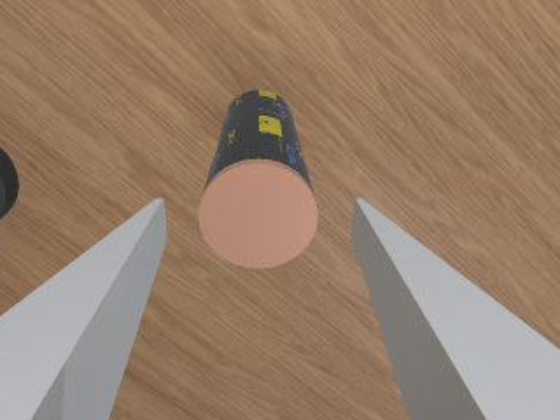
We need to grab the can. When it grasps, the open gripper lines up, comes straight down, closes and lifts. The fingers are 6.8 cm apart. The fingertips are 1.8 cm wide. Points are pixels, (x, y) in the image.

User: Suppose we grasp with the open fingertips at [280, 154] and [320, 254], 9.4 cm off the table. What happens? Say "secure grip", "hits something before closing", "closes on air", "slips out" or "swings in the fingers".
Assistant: hits something before closing
